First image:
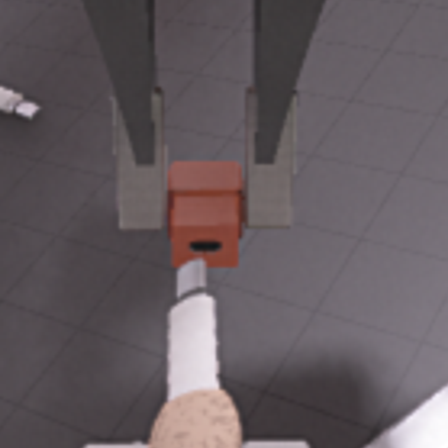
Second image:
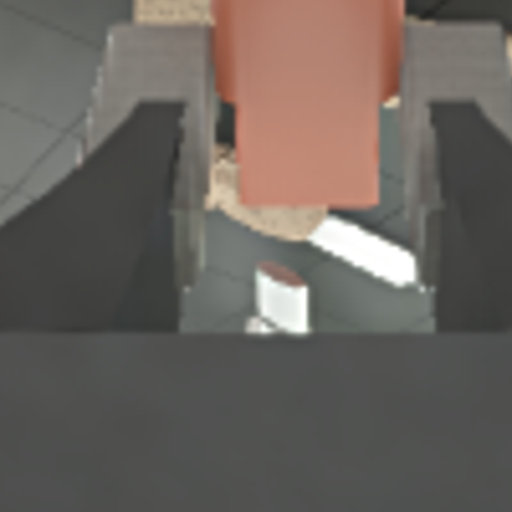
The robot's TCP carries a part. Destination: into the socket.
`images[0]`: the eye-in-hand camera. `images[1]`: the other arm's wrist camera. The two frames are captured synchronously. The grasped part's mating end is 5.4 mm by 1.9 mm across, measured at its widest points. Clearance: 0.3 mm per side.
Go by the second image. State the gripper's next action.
Swing the part's rear end 8.7° to the near side, pivoting on its tip. Roll it 31.0° clockwise, as seen from its rear end. Move the part 0.25 cm right and 0.19 cm to the far side. Then slide it straight in.
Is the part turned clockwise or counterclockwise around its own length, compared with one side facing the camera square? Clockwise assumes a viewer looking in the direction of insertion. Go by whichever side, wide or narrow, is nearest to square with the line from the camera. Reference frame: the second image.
Counterclockwise
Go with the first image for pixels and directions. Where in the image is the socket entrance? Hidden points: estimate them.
[205, 246]
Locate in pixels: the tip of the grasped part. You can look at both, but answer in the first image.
[190, 266]
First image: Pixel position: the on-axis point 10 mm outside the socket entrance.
[205, 272]
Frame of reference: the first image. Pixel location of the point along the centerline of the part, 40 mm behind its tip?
[193, 441]
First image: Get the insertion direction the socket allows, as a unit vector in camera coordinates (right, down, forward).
[0.02, -0.62, 0.79]
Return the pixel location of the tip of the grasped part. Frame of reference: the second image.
[280, 274]
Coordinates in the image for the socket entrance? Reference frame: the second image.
[307, 171]
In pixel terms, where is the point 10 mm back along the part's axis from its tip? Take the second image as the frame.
[283, 330]
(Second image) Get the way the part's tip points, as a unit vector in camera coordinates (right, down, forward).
[-0.02, -0.70, -0.72]
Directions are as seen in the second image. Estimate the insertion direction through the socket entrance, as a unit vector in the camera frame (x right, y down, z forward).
[0.00, -0.80, -0.60]
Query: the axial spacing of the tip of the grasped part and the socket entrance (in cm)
1.14 cm
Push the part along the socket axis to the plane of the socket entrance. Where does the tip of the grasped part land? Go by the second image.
[278, 187]
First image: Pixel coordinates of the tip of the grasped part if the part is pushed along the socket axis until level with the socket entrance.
[191, 236]
